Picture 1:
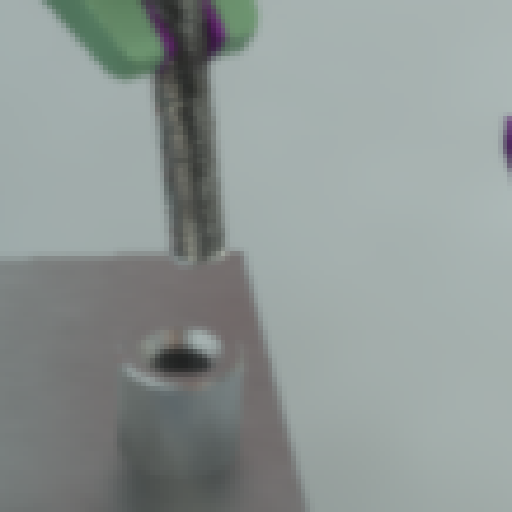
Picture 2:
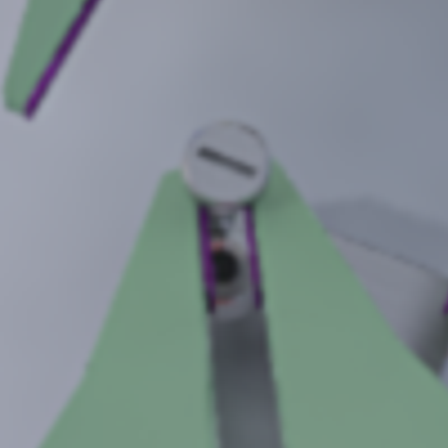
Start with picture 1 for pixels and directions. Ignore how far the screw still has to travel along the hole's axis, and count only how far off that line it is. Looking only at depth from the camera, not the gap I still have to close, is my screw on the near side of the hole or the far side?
It's on the near side.
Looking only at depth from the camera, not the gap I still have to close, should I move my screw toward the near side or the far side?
Toward the far side.
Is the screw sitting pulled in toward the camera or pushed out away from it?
Pulled in toward the camera, 2.5 mm.
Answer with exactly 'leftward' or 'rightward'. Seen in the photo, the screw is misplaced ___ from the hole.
rightward
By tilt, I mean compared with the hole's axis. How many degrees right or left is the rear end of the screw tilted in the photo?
7° left.
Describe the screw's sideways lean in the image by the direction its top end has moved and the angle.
Left, 7°
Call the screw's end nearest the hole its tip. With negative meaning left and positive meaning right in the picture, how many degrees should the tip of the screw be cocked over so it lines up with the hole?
-7°
